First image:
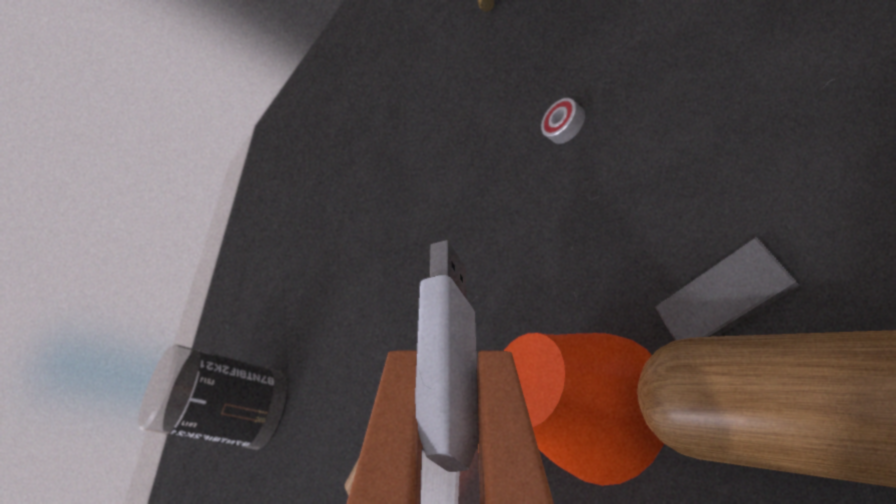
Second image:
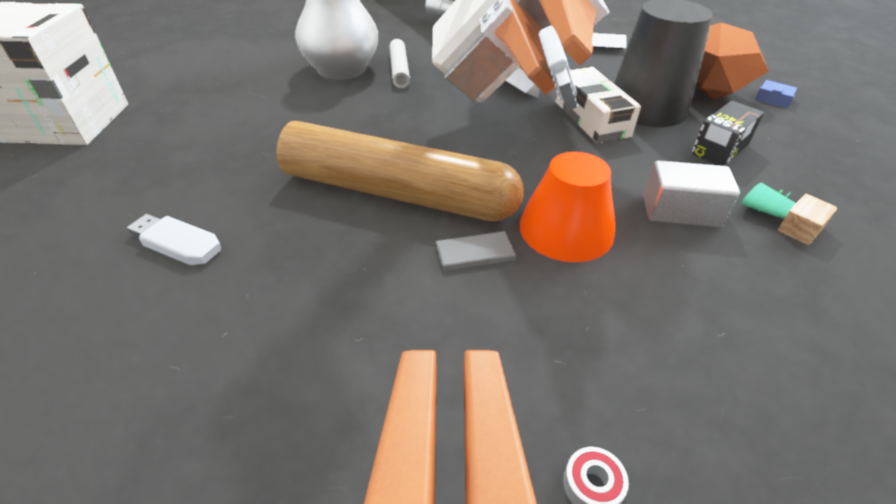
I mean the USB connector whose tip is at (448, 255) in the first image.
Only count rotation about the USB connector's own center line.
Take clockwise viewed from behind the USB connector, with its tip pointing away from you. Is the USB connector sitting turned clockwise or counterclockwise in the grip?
Counterclockwise
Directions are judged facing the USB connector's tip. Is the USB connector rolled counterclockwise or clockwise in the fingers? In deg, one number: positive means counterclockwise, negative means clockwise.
-23
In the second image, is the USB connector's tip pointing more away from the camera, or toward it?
Toward
